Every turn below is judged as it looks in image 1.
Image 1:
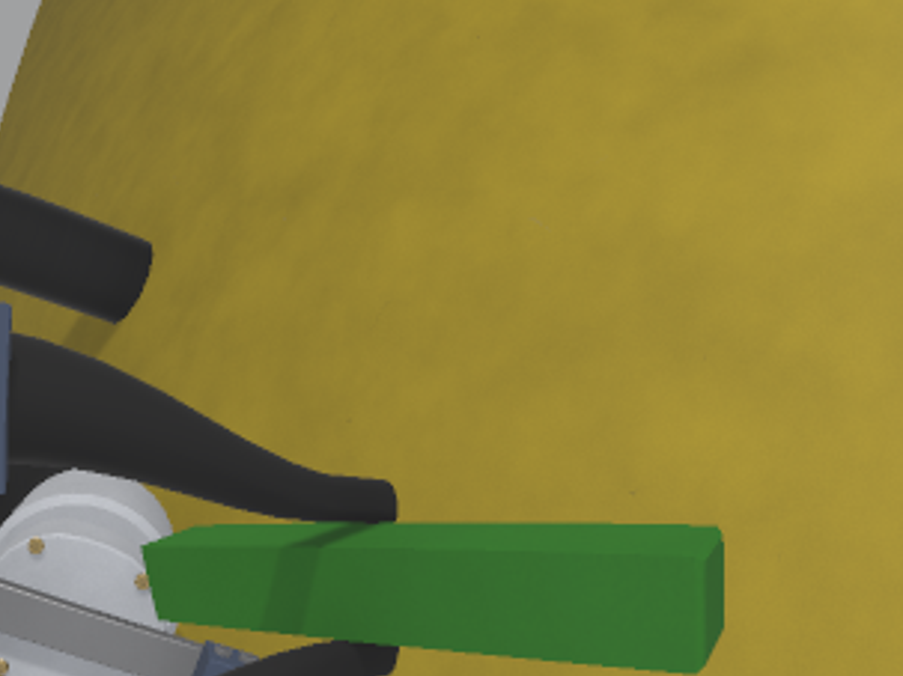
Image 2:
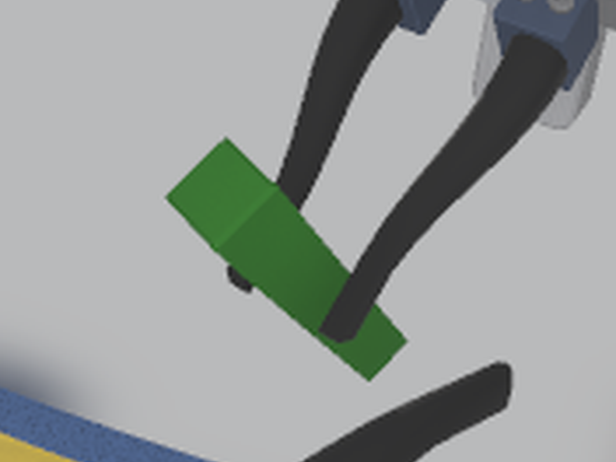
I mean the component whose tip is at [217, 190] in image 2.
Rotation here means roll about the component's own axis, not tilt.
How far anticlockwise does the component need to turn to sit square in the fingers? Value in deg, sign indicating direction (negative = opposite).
-15
